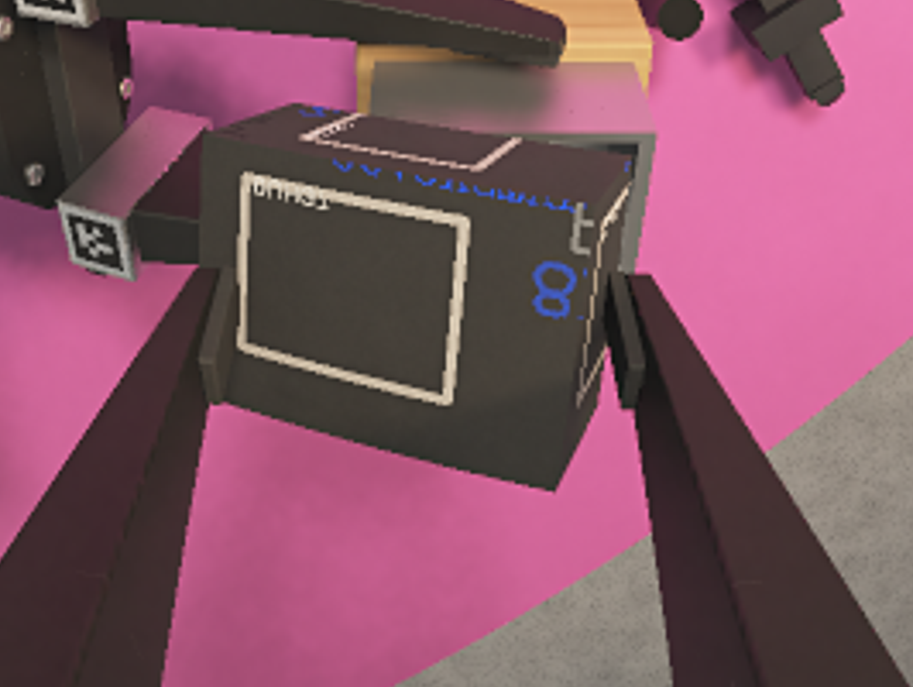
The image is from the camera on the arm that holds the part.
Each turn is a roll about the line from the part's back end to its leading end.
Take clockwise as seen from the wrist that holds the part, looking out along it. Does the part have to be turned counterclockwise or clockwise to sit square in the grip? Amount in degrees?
counterclockwise, 4°
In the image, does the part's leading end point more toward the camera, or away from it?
away
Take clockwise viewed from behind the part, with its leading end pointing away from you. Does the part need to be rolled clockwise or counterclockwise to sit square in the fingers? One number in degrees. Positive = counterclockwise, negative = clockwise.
4
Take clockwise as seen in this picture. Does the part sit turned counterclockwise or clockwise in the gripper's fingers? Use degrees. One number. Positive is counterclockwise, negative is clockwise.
-4
